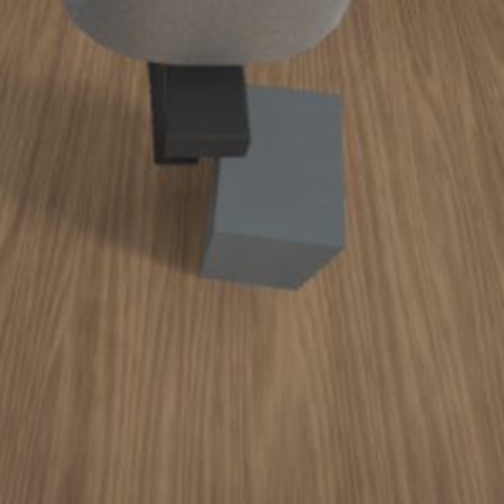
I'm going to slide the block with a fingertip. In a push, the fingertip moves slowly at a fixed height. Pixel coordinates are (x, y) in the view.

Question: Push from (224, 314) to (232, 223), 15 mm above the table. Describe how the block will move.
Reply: It slides, and turns clockwise by about 10° (seen from above).
